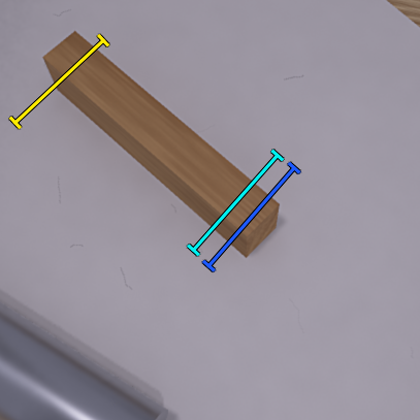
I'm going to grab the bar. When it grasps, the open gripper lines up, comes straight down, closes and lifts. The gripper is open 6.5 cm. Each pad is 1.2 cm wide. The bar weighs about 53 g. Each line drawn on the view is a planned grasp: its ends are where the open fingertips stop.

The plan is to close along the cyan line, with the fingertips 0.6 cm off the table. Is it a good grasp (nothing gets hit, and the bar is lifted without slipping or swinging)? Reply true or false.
true
